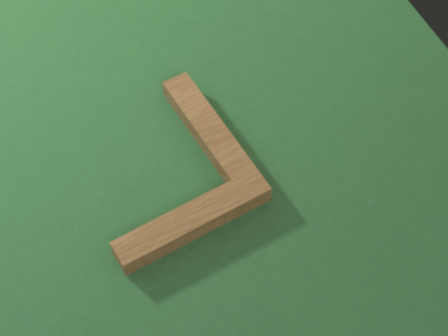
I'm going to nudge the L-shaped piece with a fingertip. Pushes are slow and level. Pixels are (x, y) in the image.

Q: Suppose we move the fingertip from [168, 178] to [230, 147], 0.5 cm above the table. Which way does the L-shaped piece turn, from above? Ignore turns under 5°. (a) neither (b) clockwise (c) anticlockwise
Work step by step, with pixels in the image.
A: In the image, it goes mostly right.
The center of mass is at [199, 176].
The push's line passes above the center of mass.
Pushing right, above the center of mass, turns it clockwise.
Answer: b
